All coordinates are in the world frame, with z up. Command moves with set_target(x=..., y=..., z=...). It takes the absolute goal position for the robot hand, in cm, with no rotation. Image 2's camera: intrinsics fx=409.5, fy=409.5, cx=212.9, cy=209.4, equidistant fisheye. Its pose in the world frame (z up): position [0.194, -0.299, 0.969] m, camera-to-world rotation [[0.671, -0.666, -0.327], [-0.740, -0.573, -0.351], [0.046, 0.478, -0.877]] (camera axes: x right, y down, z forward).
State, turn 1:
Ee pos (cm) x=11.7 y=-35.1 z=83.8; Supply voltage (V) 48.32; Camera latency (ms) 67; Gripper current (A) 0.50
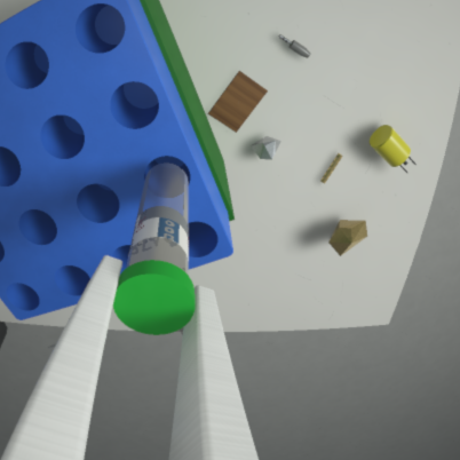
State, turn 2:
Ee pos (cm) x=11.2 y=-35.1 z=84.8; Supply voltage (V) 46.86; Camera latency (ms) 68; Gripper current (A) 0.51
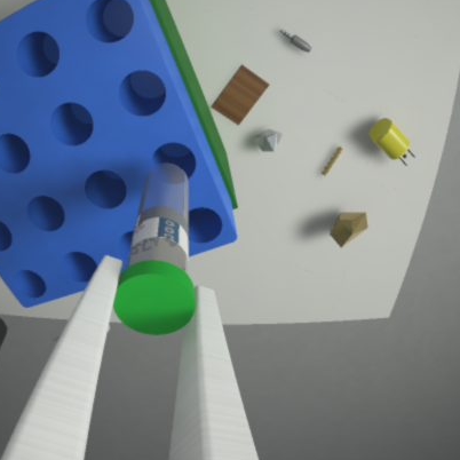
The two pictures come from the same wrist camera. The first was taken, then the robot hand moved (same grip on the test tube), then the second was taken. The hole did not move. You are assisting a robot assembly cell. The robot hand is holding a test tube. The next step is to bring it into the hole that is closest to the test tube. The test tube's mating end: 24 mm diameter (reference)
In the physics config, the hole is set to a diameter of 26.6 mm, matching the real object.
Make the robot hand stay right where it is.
set_target(x=11.2, y=-35.1, z=84.8)
